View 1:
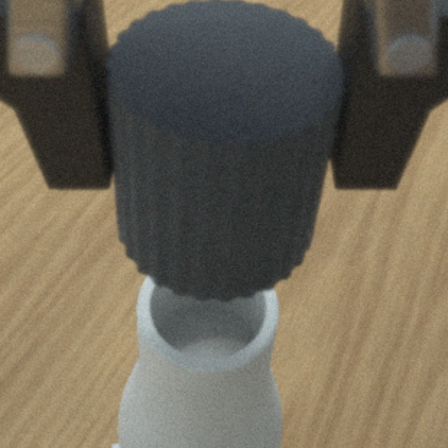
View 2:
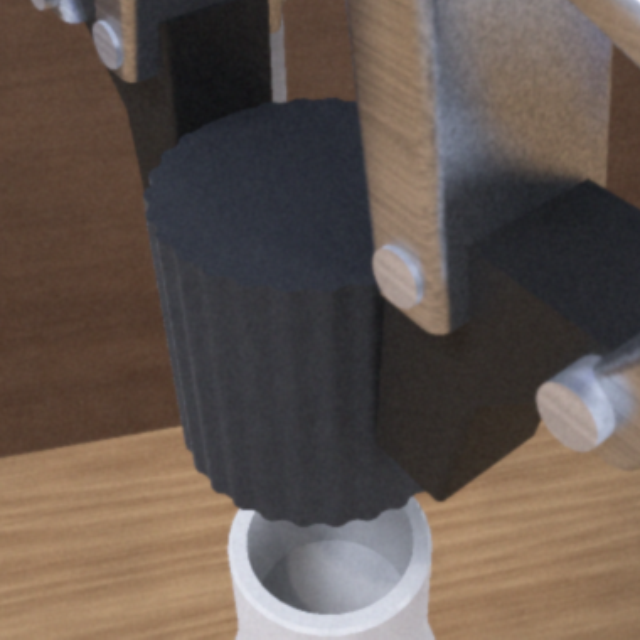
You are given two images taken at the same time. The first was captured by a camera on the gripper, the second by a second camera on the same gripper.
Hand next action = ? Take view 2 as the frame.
It's lined up and straight, so push it straight on.
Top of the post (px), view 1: [208, 304]
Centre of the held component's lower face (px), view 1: [215, 217]
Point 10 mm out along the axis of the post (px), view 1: [210, 269]
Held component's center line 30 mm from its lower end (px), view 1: [226, 62]
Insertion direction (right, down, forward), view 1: [-0.05, 0.77, 0.64]
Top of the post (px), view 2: [329, 537]
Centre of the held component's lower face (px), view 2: [322, 408]
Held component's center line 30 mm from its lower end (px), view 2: [312, 182]
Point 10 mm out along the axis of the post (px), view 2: [327, 486]
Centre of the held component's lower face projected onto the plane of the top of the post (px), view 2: [327, 536]
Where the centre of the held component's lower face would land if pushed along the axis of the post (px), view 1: [209, 303]
